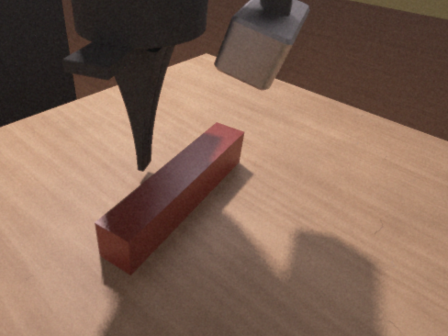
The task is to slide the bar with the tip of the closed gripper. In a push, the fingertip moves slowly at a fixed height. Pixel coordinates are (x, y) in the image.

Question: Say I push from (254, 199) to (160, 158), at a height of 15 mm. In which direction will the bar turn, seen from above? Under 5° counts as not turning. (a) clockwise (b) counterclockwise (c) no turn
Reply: b
